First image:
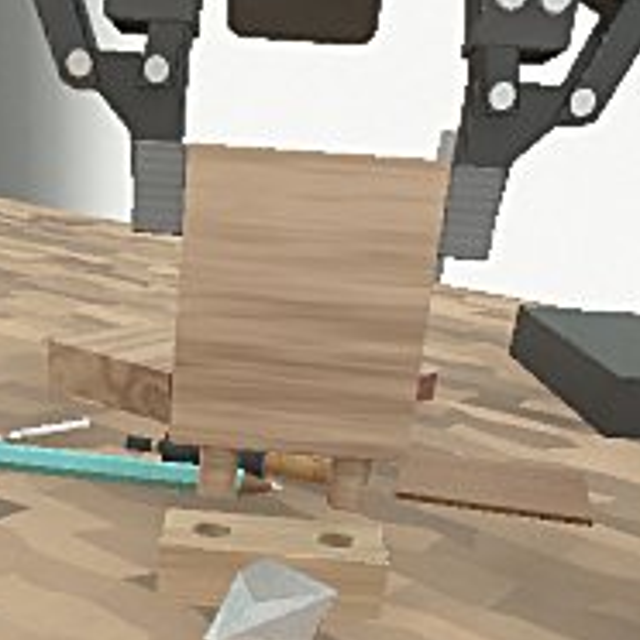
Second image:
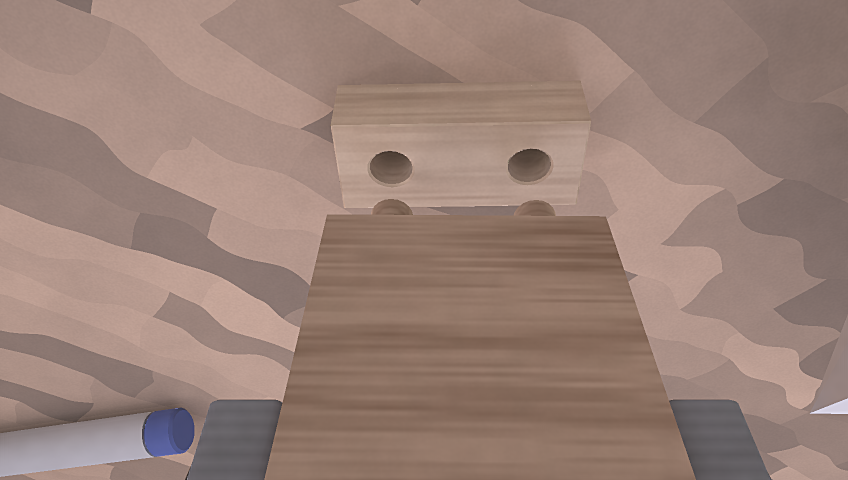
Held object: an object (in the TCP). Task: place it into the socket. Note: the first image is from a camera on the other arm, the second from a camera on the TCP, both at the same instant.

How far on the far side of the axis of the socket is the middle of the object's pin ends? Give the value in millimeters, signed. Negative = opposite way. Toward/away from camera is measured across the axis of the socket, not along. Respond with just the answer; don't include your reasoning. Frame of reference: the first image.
-4.6
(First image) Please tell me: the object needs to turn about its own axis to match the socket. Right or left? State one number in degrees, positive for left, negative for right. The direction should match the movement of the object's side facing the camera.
-1
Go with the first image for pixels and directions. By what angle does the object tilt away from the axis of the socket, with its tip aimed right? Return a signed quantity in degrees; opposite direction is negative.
1
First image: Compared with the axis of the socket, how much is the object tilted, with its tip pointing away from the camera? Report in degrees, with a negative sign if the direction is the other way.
-9
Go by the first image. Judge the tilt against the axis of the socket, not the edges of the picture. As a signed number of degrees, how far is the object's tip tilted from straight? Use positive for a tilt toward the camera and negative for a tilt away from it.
+9°
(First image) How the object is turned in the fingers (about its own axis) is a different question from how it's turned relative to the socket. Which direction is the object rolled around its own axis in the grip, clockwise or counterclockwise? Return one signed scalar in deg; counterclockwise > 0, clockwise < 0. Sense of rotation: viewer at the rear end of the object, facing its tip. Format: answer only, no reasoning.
0
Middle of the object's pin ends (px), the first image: [280, 501]
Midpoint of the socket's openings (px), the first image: [273, 533]
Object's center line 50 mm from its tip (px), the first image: [305, 269]
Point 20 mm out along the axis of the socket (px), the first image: [283, 452]
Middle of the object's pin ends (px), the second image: [463, 215]
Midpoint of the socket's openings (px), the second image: [460, 168]
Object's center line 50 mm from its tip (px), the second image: [471, 405]
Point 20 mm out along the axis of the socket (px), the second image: [462, 234]
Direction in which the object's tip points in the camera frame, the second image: [0.01, -0.60, 0.80]
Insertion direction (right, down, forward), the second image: [0.00, -0.72, 0.69]
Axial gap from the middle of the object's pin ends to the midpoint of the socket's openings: 9.8 mm
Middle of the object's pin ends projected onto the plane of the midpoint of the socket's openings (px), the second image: [461, 184]
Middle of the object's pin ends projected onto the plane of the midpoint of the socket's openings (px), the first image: [275, 541]
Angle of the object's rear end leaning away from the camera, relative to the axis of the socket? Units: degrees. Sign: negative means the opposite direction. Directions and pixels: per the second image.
-9
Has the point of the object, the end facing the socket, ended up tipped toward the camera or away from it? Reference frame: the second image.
Away from it
